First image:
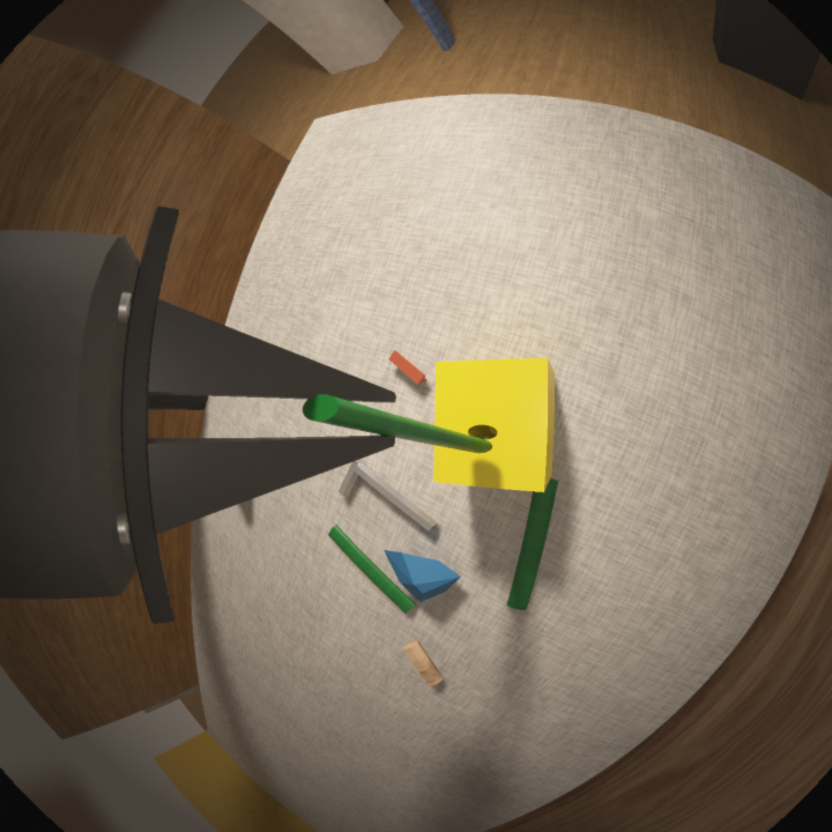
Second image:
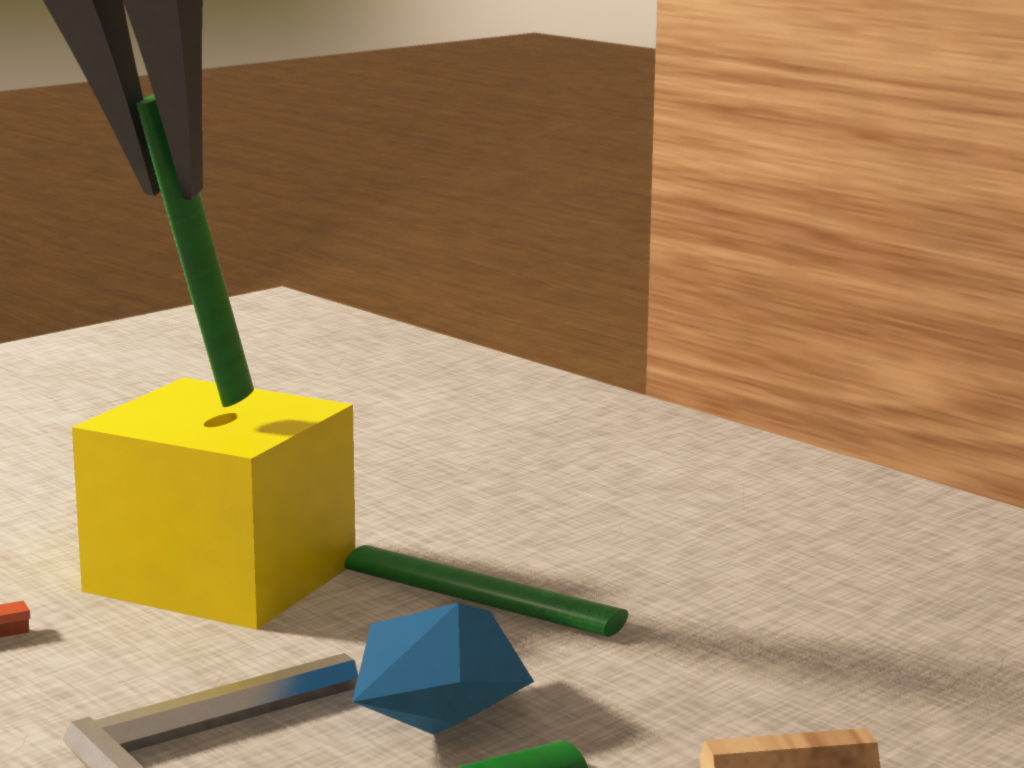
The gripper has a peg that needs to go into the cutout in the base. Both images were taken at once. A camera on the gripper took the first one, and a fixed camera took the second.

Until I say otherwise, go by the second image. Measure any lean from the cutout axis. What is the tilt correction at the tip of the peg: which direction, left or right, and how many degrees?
Left, 12.8°
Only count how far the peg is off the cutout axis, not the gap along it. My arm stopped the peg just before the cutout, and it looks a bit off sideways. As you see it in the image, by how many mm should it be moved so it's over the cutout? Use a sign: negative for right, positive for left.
+5 mm
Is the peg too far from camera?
No
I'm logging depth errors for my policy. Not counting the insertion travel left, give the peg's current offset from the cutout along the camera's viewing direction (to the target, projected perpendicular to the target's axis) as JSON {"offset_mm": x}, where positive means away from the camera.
{"offset_mm": -3}
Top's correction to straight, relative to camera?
2.1° away from the camera.
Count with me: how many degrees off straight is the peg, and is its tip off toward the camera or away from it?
2.1 degrees, away from the camera.
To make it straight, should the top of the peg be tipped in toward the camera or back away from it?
It should be tipped 2.1 degrees back away from the camera.
